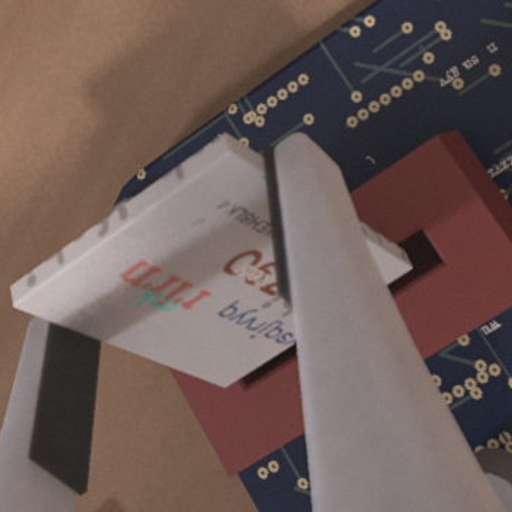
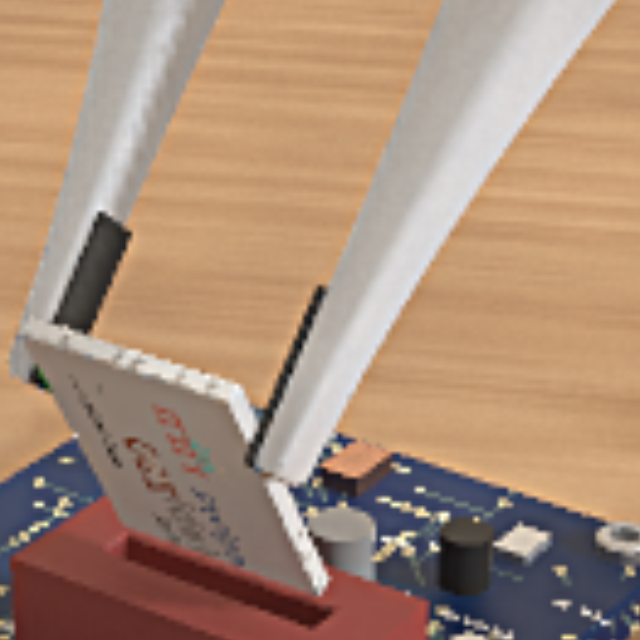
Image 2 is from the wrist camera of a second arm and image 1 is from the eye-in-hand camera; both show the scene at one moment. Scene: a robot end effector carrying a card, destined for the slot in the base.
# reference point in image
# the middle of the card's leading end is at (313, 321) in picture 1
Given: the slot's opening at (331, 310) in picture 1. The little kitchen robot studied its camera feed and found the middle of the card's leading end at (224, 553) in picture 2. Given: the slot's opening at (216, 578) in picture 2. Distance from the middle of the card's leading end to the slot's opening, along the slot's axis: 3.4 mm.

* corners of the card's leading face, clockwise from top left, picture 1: (220, 369), (405, 250), (413, 268), (226, 388)
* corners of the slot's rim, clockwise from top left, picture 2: (104, 549), (126, 533), (333, 609), (312, 626)
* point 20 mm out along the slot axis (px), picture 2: (217, 401)
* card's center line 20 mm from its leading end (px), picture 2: (165, 436)
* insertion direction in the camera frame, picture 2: [-0.01, 0.86, 0.50]
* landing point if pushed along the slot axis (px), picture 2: (224, 582)
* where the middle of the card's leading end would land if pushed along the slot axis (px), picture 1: (322, 314)

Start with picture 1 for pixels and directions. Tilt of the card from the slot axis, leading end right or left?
right

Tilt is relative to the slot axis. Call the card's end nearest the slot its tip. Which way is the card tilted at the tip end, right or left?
Right

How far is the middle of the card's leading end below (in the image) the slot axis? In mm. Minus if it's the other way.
1

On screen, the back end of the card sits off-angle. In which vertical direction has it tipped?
Up

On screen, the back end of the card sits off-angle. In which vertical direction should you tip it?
Down

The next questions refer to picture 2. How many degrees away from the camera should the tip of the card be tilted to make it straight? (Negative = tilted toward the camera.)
-25°

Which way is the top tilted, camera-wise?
Toward the camera.

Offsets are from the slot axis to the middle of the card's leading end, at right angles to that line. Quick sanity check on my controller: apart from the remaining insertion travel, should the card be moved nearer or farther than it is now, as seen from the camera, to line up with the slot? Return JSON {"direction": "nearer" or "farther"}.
{"direction": "farther"}

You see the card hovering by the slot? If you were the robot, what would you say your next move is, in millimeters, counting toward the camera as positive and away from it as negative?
-1 mm
